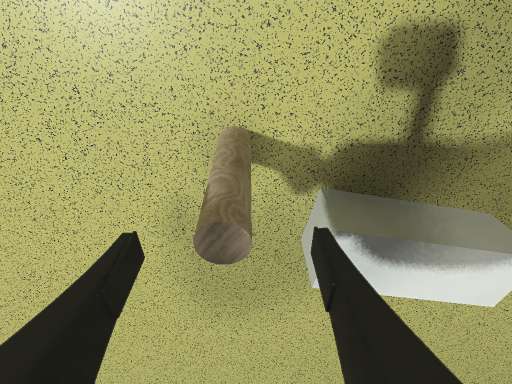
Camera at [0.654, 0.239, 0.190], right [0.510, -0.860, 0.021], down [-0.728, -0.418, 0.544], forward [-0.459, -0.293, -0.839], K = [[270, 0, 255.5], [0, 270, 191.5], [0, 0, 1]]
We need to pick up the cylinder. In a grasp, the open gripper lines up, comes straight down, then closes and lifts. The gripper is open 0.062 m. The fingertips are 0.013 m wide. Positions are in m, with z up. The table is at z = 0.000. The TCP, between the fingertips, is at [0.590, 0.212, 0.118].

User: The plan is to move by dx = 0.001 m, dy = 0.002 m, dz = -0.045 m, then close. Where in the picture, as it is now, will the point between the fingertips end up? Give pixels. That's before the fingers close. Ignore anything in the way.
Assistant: [229, 176]

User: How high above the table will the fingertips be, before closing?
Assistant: 0.073 m

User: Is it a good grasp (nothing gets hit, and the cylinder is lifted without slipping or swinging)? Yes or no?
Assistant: Yes
